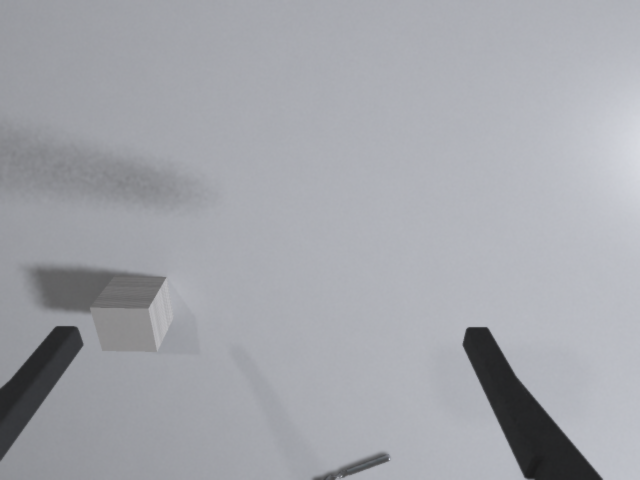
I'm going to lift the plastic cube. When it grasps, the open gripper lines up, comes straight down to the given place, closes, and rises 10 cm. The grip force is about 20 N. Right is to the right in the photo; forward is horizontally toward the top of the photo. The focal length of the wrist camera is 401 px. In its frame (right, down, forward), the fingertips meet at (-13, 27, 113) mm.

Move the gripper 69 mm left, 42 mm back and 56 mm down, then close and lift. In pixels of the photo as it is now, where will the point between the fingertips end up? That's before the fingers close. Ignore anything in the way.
(136, 323)

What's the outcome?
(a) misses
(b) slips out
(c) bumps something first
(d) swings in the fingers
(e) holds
e

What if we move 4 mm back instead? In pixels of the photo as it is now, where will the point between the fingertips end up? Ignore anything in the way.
(275, 346)

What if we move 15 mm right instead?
(326, 335)
